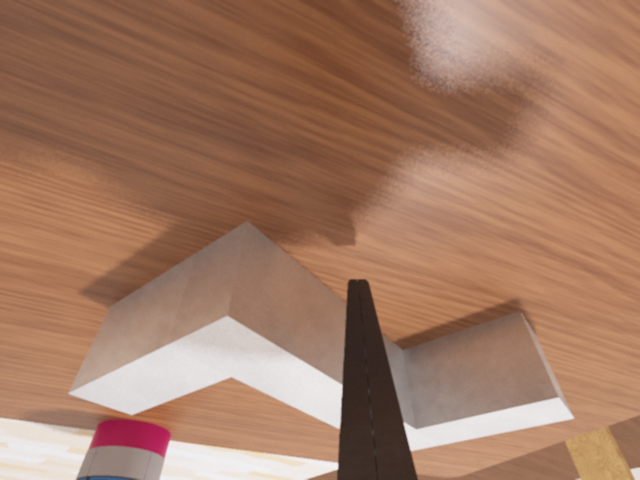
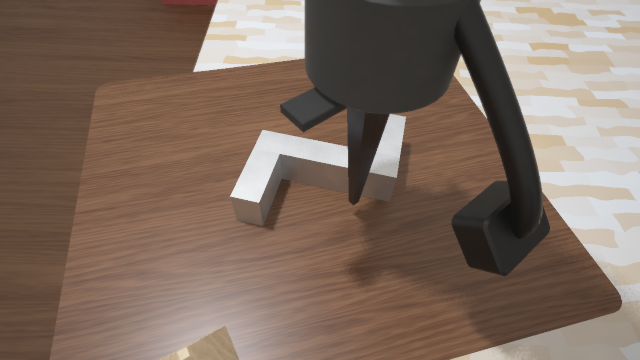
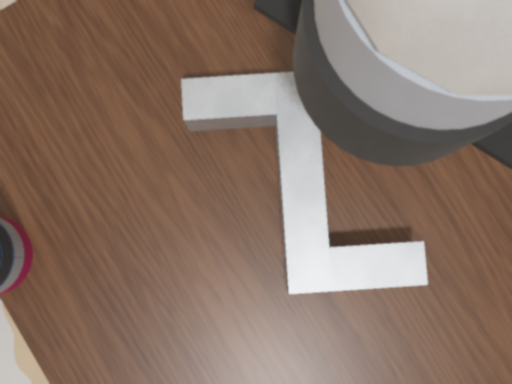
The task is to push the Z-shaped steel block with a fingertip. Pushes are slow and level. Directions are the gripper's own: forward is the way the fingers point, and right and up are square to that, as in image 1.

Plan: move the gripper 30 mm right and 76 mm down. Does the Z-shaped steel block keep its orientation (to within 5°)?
No

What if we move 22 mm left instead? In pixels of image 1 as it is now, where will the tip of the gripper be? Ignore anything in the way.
[283, 283]
